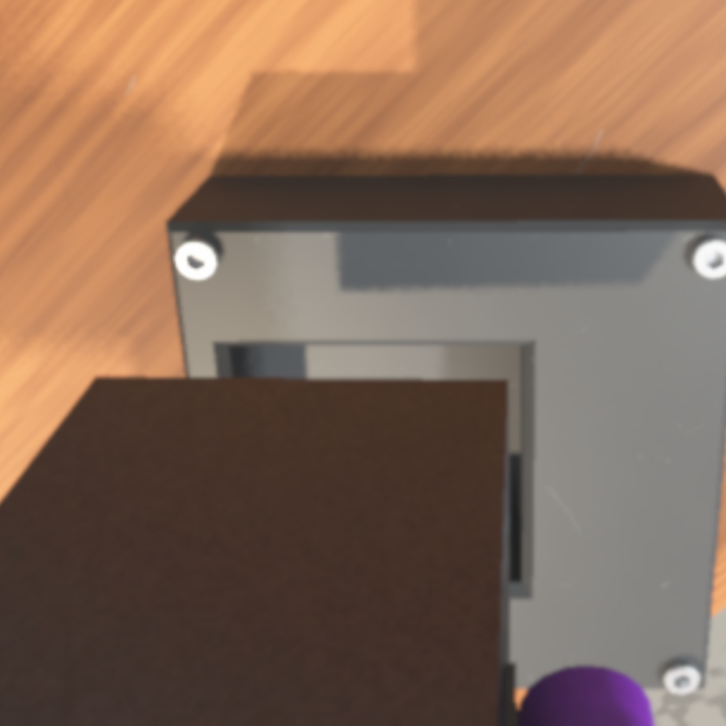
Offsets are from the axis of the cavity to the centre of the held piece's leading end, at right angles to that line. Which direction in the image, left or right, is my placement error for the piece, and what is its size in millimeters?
Left, 7.0 mm
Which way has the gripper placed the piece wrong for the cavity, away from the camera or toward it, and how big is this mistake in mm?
Toward the camera, 23.8 mm.
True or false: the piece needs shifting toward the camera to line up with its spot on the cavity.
False
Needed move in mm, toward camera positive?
-23.8 mm
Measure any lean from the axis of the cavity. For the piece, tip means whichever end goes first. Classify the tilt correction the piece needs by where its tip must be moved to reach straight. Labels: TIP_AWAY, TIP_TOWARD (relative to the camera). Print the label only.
TIP_AWAY
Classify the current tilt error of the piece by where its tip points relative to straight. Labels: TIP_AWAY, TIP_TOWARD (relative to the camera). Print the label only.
TIP_TOWARD
